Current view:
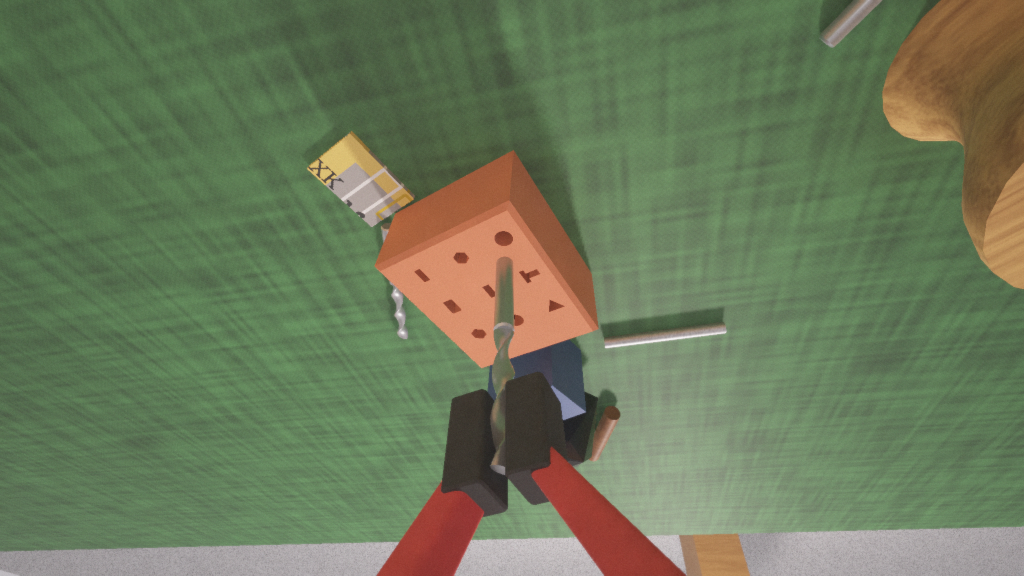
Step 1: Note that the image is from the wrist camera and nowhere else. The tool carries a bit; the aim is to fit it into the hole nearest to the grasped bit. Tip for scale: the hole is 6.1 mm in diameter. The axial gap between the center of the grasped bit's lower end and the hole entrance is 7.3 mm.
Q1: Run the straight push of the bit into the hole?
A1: Not yet. Tilt the bit's rear end 2.3° left and 6.7° away from the camera, pivoting on its leading end. Move the bit 1 mm left and 4 mm toward the camera. Then push it straight in.

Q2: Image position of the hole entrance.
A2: (503, 238)

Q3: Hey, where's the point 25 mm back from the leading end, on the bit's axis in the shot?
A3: (504, 315)

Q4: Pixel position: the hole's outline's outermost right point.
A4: (513, 239)

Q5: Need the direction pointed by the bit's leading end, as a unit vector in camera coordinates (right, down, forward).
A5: [-0.01, -0.61, 0.79]

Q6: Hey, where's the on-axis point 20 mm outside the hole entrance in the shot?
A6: (499, 281)

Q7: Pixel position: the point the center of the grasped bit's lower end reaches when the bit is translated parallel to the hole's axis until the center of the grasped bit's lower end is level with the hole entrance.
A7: (505, 248)

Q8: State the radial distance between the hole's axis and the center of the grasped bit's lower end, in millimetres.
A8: 4
